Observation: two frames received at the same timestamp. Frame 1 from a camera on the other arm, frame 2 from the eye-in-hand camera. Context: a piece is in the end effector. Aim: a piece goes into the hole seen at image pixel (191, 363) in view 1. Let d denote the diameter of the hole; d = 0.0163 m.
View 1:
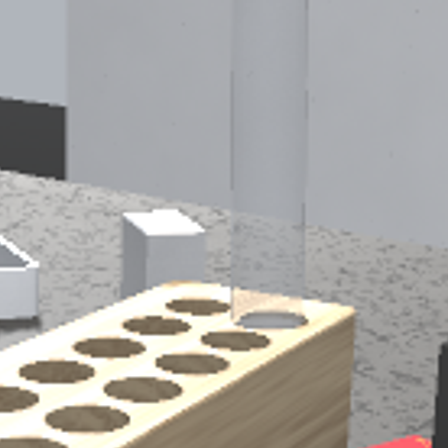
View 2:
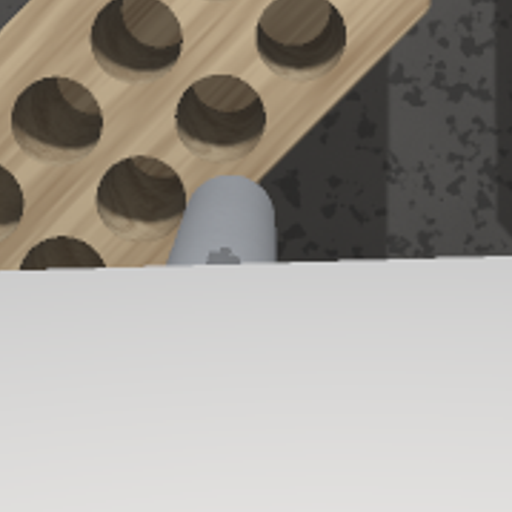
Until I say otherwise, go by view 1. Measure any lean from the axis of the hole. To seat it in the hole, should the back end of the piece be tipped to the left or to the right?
right
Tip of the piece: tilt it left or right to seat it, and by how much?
Left by 1.9°
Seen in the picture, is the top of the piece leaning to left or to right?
left
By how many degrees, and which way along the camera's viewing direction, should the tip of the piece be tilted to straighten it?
4.7° away from the camera
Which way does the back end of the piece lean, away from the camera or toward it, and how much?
Away from the camera, 4.7 degrees.
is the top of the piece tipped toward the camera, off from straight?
no
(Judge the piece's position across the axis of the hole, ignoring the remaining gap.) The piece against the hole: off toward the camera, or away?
away
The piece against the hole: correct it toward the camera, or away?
toward the camera
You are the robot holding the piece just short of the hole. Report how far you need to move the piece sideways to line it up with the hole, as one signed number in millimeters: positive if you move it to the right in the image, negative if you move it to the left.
-16 mm
